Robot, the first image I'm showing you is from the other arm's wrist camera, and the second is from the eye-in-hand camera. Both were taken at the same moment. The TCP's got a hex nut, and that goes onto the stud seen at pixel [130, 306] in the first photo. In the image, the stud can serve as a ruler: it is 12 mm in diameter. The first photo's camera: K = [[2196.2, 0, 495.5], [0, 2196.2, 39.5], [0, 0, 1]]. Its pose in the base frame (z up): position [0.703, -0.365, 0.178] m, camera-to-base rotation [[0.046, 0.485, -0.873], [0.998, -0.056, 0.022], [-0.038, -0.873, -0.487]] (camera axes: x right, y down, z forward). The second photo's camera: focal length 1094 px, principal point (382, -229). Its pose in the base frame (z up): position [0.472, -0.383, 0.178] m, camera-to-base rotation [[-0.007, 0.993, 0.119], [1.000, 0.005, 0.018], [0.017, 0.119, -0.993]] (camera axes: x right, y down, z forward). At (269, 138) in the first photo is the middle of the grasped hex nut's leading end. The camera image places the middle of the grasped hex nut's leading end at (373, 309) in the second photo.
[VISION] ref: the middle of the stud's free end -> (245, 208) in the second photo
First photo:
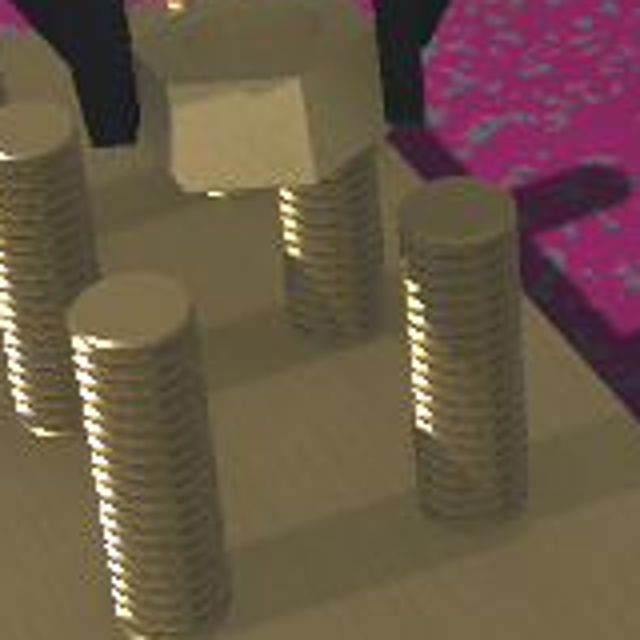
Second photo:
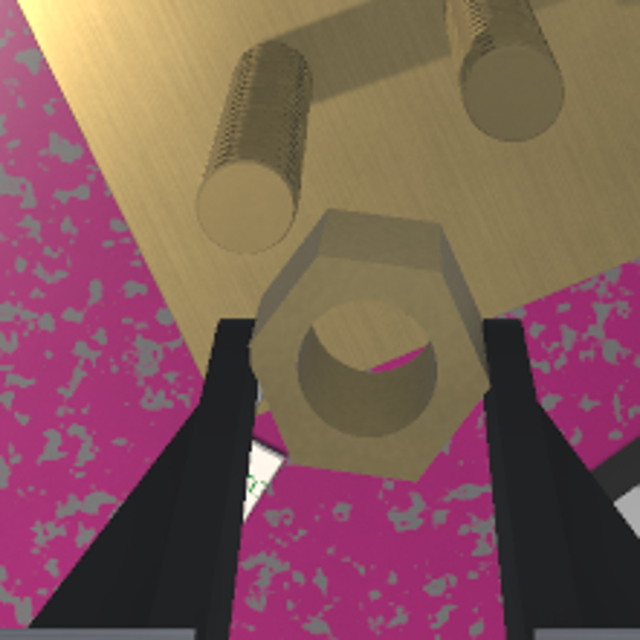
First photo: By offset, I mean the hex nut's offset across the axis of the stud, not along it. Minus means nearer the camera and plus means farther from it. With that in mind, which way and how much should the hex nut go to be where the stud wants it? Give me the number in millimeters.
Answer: +2.9 mm

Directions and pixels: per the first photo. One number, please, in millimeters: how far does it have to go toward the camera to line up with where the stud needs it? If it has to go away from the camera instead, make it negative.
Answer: -2.9 mm

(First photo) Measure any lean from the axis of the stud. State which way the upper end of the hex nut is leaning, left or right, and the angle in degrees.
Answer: Left, 3 degrees

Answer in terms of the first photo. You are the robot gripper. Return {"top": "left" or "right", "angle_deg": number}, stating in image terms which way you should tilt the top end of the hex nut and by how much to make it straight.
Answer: {"top": "right", "angle_deg": 3}

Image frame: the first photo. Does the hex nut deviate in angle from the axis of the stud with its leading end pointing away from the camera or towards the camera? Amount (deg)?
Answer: 6° towards
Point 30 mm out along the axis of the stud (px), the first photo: (88, 20)
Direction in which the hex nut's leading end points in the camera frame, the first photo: [0.11, 0.91, 0.41]
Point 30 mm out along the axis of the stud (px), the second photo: (209, 385)
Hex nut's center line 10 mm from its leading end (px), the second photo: (367, 367)
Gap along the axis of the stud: 17.7 mm
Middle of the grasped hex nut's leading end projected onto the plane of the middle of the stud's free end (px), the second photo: (372, 215)
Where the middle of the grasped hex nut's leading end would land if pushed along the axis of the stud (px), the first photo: (286, 303)

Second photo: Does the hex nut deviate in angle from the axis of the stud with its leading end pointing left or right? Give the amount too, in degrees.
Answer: 4° right

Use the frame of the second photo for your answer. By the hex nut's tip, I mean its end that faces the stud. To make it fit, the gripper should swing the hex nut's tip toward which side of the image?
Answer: Left
